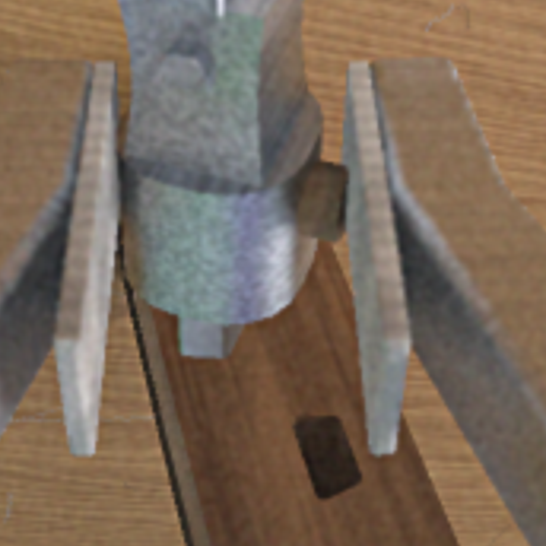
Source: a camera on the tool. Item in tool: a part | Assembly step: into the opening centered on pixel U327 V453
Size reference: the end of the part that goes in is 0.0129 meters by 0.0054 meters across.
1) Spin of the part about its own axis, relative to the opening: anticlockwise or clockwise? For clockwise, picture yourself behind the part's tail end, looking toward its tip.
clockwise

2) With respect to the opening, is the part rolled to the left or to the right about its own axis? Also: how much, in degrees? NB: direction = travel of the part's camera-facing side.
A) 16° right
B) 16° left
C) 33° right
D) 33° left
D

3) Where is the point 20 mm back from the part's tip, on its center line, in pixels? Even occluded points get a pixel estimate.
(220, 190)

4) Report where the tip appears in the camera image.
(221, 322)

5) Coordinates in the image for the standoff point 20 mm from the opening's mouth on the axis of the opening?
(333, 350)

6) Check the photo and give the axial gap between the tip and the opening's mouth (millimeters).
22.7

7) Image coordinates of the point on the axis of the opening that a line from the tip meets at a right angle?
(334, 334)

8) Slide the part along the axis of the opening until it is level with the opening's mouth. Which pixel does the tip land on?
(225, 440)

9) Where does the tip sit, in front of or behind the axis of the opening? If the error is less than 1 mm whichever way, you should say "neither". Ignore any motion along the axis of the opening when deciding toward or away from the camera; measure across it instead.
behind

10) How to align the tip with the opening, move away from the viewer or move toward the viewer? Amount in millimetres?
1.8 mm toward

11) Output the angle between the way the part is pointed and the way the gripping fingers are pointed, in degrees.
90

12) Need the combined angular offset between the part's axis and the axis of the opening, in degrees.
1

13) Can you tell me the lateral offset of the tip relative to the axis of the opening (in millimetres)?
12.6
